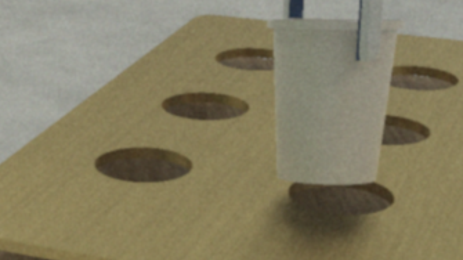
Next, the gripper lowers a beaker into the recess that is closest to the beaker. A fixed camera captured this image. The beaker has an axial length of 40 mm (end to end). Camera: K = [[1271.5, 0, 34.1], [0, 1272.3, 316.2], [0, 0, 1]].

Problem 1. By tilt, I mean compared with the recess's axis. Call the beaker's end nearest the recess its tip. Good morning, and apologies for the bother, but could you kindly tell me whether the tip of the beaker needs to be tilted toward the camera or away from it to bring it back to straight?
Away

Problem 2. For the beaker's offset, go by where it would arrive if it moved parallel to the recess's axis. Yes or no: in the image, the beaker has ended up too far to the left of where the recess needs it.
Yes

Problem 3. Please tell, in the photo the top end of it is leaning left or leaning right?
left

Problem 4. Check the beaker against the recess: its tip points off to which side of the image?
Right

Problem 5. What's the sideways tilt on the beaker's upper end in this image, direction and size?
Left, 3°

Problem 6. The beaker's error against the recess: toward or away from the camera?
Toward

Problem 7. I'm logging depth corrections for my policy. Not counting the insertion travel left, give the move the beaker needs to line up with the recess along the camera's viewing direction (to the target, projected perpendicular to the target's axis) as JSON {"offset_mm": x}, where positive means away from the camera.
{"offset_mm": 3}
